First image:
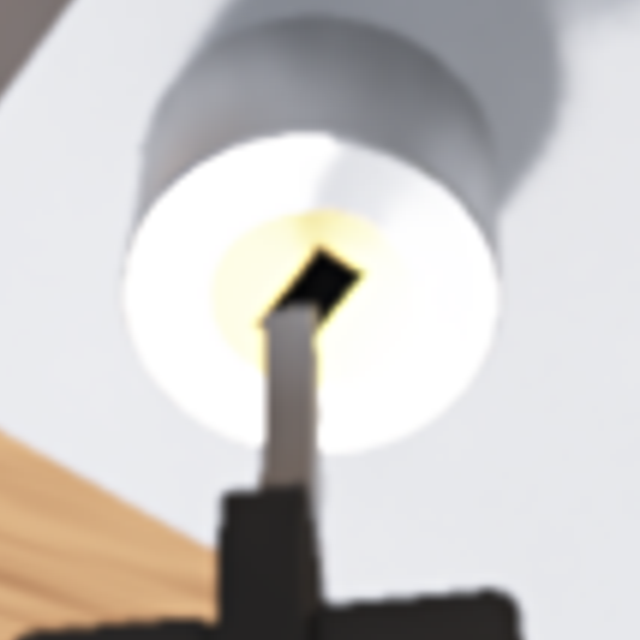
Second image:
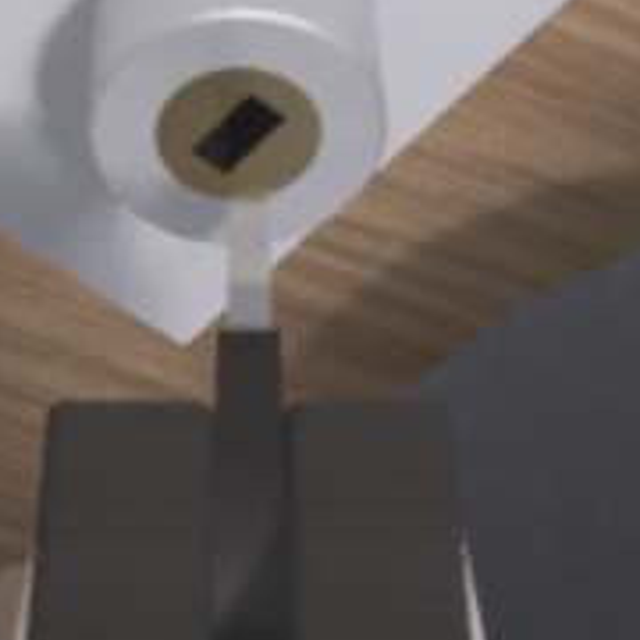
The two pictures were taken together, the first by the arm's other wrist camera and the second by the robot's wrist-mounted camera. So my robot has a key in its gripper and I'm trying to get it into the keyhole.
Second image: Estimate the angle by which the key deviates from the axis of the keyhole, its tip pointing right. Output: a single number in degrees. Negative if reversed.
1.6

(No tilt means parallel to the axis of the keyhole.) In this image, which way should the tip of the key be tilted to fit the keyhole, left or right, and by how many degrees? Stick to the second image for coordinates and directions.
Left, 1.6 degrees

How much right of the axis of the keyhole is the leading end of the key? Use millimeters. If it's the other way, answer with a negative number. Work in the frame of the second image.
0.5

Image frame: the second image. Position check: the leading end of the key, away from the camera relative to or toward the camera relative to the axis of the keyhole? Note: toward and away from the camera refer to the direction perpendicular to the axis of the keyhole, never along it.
away

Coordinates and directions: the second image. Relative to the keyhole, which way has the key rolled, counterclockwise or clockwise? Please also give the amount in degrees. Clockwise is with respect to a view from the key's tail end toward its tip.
counterclockwise, 40.6°

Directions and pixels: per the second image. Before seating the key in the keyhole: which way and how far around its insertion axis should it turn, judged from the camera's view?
clockwise 40.6°

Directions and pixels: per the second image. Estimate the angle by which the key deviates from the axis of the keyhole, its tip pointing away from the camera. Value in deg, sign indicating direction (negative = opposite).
3.3

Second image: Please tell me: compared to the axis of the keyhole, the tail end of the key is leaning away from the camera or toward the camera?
toward
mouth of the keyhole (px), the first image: (310, 299)
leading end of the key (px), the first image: (293, 322)
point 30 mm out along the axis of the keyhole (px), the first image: (290, 631)
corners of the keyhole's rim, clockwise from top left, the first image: (318, 241), (370, 272), (303, 355), (251, 325)
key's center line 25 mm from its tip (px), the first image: (293, 625)
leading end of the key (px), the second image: (248, 198)
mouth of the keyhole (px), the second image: (238, 134)
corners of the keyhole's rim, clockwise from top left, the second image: (188, 150), (250, 92), (288, 117), (226, 175)
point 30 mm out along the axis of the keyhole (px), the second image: (251, 433)
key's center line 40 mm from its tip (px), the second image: (248, 612)
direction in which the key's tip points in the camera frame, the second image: [0.00, -0.49, 0.87]
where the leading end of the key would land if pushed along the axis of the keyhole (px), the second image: (246, 153)
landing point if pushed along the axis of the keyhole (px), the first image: (296, 273)
